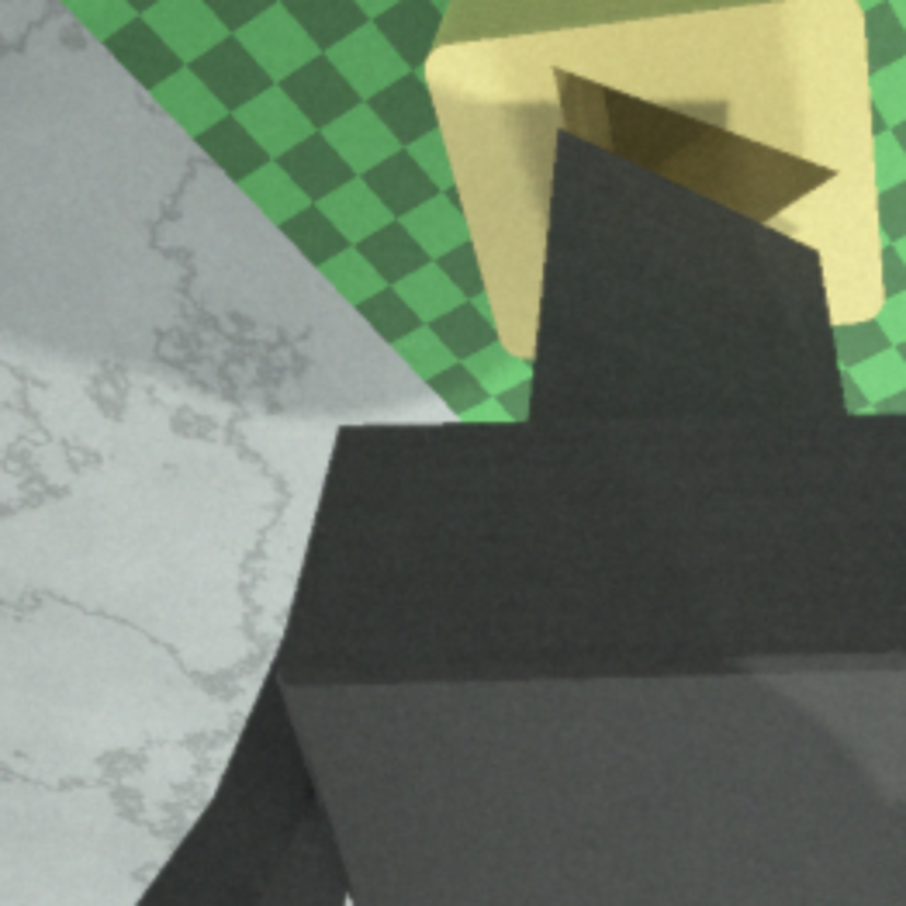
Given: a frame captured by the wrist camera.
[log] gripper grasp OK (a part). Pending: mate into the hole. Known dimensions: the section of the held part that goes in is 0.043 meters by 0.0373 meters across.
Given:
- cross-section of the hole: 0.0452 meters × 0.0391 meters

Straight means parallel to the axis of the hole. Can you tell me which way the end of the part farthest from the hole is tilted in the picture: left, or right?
Right
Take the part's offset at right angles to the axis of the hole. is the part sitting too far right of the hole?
no
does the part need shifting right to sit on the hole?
yes
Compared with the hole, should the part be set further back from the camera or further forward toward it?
Further forward
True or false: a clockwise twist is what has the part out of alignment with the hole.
True
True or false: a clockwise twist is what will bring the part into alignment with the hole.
False
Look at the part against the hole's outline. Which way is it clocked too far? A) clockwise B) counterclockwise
A
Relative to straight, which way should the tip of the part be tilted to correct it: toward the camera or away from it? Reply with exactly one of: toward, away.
away
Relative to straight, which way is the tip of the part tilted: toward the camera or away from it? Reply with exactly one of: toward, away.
toward
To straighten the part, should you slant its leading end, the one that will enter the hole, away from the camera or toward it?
away
